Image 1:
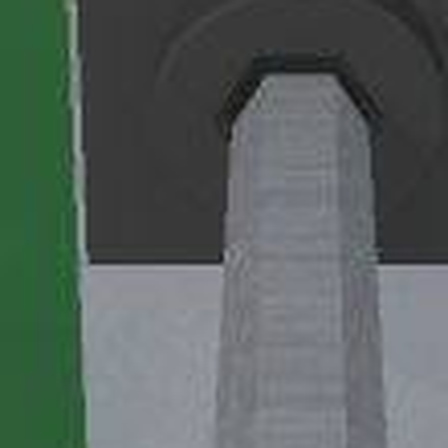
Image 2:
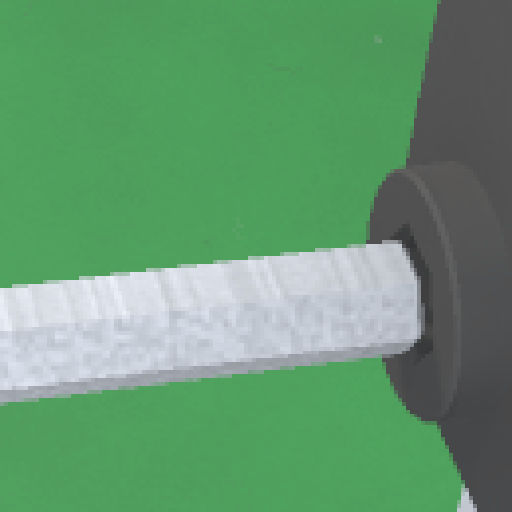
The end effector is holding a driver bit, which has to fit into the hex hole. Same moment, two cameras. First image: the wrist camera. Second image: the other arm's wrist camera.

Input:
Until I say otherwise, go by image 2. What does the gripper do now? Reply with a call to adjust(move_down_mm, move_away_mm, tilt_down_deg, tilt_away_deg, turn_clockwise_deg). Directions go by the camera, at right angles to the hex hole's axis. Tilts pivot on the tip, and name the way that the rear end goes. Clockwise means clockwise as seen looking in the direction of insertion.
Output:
adjust(-0.1, 0.0, 0, 0, 0)
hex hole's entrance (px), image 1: [299, 121]
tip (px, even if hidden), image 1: [300, 123]
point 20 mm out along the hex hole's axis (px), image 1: [299, 315]
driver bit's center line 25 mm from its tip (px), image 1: [300, 375]
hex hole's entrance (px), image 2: [408, 296]
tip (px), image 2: [406, 297]
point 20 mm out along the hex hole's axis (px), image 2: [162, 326]
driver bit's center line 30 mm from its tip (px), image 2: [35, 341]
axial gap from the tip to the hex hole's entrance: 0.02 cm
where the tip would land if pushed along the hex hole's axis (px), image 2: [408, 297]
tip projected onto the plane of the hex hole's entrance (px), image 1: [300, 121]
